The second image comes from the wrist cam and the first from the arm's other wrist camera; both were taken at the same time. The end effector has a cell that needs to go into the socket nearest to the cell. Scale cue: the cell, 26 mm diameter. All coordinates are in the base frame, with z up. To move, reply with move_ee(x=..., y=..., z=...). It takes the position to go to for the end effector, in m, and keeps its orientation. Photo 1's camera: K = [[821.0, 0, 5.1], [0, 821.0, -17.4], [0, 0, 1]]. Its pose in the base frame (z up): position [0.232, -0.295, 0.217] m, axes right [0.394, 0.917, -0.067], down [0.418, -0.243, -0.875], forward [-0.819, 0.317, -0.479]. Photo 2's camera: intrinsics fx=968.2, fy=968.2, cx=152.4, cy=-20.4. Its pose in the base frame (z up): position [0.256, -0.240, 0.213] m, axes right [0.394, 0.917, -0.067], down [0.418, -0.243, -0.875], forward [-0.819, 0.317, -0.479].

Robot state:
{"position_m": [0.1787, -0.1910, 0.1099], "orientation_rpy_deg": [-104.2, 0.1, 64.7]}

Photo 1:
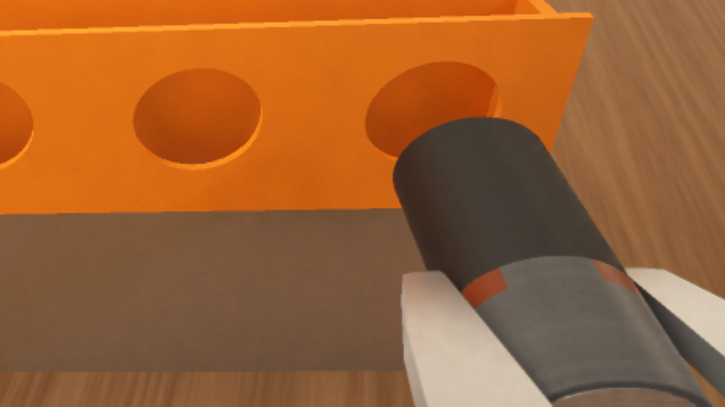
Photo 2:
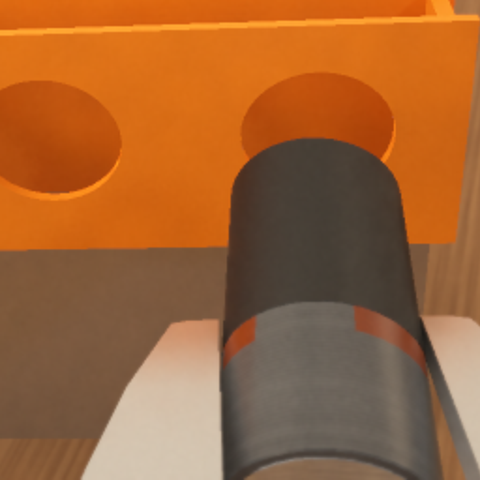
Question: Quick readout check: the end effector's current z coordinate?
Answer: 0.1099
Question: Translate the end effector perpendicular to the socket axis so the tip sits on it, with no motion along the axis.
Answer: move_ee(x=0.1798, y=-0.1888, z=0.1063)
